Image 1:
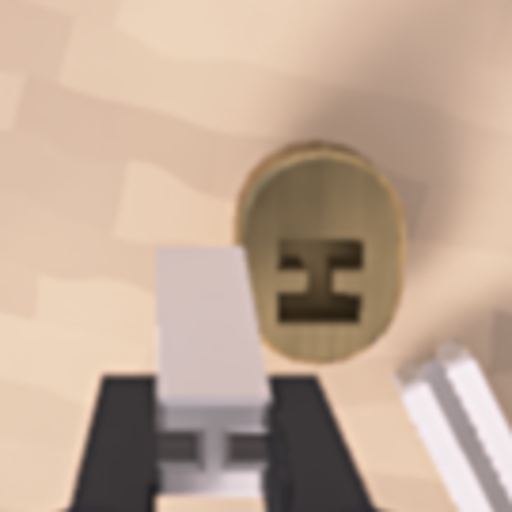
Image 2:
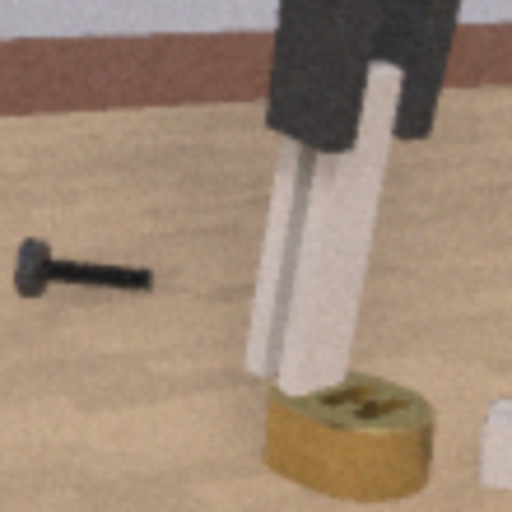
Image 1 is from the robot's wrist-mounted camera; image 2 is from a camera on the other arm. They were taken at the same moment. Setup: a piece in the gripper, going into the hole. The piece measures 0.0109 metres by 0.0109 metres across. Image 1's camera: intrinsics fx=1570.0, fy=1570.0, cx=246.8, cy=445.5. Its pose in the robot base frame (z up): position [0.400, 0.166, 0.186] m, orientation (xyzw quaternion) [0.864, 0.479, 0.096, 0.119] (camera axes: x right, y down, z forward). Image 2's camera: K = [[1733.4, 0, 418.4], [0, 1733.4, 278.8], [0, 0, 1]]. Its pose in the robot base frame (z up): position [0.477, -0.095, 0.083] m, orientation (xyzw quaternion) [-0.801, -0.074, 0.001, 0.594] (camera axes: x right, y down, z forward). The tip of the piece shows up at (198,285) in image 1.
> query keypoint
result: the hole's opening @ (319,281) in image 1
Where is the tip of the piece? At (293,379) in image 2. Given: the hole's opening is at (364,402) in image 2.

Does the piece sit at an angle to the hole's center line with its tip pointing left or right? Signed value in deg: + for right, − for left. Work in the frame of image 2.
-5.6

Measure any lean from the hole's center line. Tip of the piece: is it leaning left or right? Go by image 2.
Left.

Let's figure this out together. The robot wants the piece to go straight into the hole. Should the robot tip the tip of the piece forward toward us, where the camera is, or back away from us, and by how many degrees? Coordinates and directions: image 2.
Forward toward us, 4.3 degrees.

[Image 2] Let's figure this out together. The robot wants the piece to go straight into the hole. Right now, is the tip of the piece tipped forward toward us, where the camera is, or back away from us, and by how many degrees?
Back away from us, 4.3 degrees.

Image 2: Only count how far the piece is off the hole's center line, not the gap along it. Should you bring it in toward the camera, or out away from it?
Out away from it

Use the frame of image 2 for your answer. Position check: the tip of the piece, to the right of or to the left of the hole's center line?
Left

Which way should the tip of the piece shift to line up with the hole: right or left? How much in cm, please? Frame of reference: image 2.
Right, 1.13 cm

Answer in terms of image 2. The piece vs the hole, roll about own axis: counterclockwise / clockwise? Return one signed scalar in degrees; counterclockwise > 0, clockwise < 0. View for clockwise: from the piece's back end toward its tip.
0.0
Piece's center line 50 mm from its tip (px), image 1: (213,449)
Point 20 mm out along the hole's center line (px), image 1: (336,314)
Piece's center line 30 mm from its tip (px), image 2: (326,194)
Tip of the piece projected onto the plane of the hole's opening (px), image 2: (290,424)
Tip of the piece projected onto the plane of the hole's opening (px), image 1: (197,274)
